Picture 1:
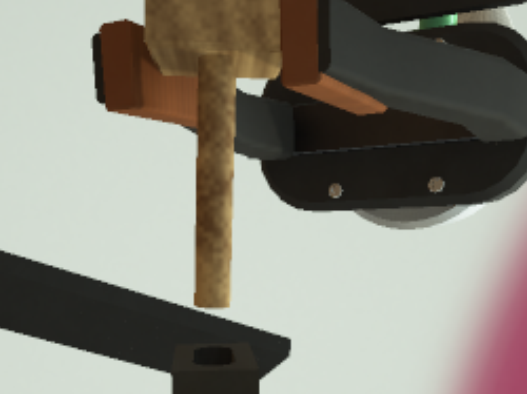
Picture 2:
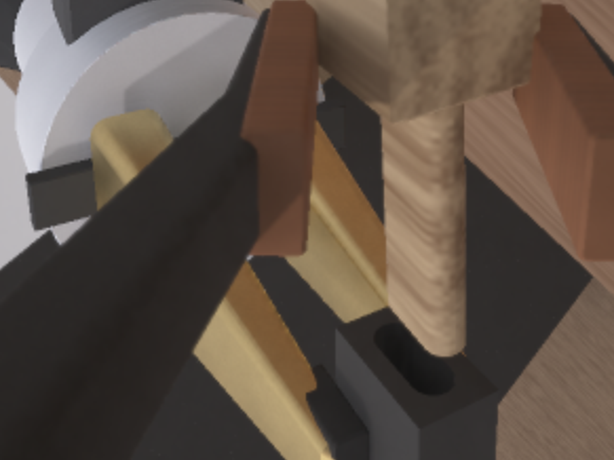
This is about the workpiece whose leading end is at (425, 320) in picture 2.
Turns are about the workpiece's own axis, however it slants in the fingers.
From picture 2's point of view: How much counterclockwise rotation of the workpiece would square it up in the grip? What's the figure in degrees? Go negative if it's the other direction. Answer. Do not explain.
-28
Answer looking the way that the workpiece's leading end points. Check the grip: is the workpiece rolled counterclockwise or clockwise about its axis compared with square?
Counterclockwise
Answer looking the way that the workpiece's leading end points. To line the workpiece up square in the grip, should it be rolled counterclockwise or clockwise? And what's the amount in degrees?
Clockwise, 28°
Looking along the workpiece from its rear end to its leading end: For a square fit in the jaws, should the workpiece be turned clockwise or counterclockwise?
Clockwise
